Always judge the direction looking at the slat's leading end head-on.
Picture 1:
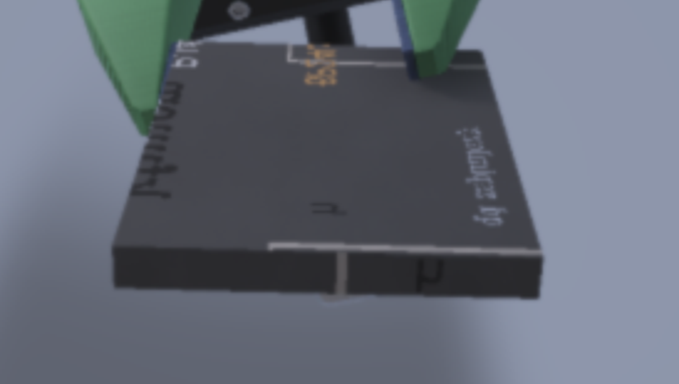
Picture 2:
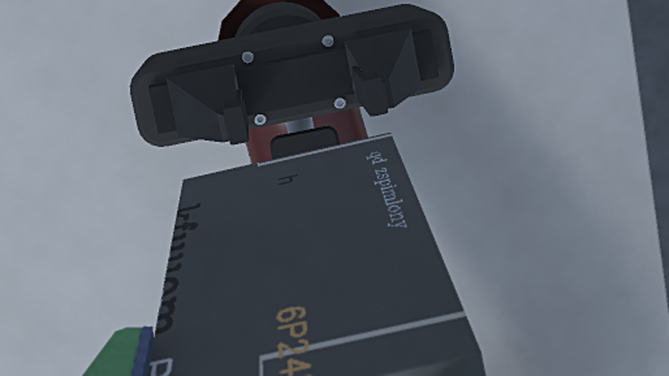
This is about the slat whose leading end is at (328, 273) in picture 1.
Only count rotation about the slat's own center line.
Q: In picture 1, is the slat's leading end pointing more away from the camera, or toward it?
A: Toward
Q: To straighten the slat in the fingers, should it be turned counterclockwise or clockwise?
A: Counterclockwise
